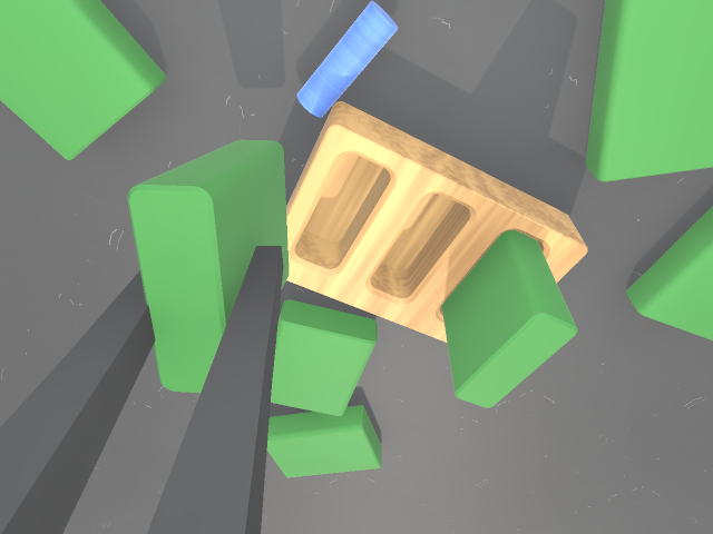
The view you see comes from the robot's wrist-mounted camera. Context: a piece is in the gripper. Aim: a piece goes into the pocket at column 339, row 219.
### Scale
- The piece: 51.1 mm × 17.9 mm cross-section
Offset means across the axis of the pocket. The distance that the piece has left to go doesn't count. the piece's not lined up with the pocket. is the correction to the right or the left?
to the right

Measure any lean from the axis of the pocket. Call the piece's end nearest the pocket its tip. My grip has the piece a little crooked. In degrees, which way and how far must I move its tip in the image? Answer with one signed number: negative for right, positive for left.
6°

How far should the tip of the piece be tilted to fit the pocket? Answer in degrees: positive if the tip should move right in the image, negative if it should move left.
-6°

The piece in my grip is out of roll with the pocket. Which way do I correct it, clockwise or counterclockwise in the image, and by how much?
Clockwise, by 26°.

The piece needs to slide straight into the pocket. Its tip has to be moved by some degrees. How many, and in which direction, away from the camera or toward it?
14 degrees, toward the camera.

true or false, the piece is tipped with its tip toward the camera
false

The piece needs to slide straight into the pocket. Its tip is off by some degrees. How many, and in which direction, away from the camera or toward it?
14 degrees, away from the camera.

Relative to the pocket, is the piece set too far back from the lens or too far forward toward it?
Too far forward toward the lens, 4.6 mm.

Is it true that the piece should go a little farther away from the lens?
Yes

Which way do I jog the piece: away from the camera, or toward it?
away
